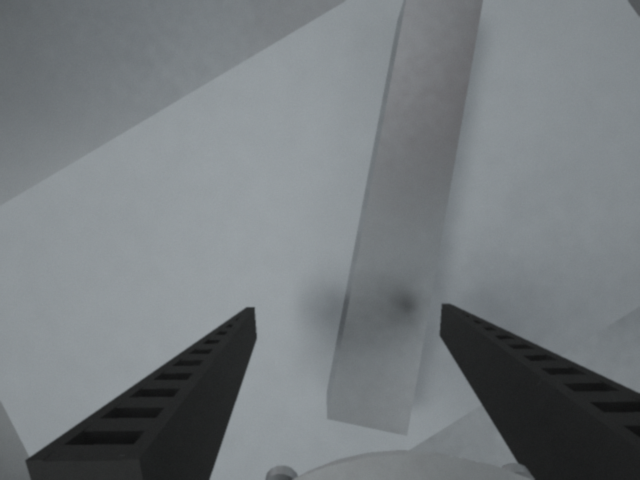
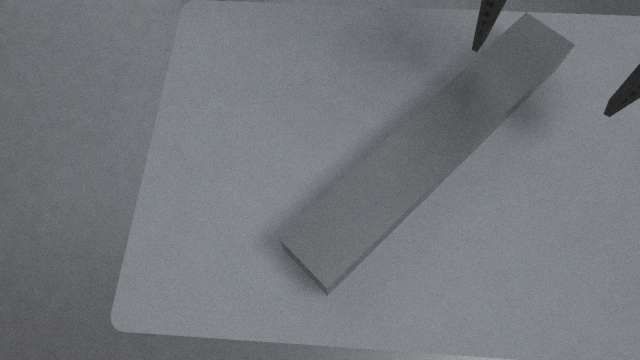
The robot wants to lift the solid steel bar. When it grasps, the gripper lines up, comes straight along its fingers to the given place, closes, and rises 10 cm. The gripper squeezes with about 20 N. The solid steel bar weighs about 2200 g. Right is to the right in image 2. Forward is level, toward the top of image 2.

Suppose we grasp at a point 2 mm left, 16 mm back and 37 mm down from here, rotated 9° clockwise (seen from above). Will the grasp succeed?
No.
